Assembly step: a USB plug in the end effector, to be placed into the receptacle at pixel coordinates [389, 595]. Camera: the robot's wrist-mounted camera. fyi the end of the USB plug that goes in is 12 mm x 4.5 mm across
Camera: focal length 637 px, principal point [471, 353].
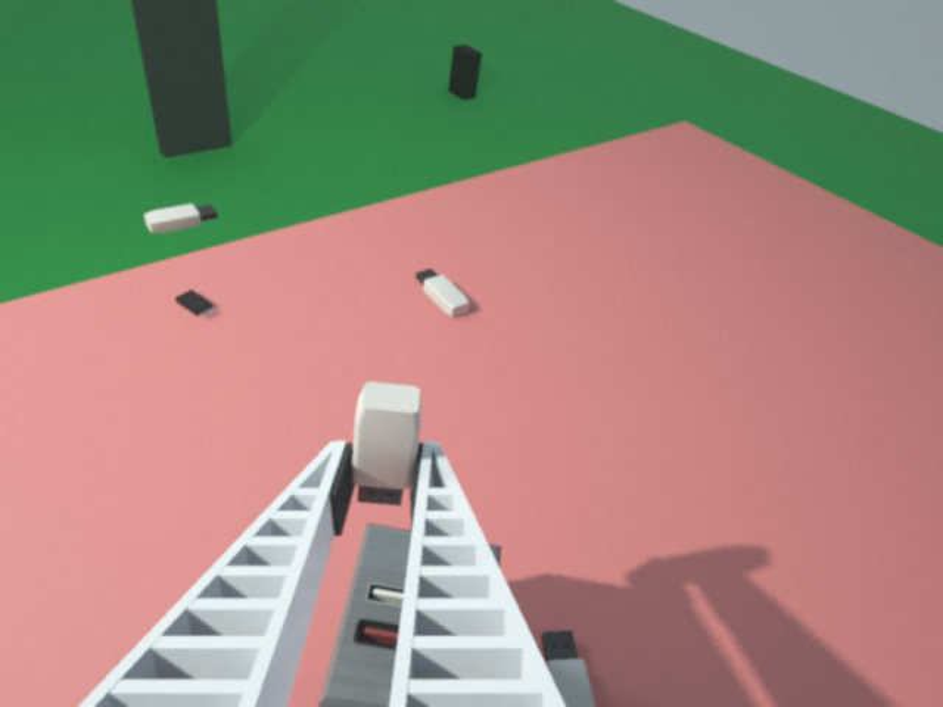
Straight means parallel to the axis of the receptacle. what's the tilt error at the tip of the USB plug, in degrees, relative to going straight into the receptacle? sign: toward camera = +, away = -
-3°
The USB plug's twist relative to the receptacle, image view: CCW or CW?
CCW
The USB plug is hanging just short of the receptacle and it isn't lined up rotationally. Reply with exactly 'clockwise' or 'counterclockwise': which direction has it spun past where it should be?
counterclockwise
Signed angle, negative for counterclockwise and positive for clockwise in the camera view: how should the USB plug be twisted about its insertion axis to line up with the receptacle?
7°
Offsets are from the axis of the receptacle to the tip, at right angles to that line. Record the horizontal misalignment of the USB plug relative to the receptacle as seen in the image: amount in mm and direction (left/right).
5.7 mm left
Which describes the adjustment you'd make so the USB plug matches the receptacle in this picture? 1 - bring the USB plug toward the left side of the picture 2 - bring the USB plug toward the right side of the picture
2
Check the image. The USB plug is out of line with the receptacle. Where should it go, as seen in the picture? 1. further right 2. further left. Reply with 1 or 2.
1
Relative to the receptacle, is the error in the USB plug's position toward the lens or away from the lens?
Away from the lens
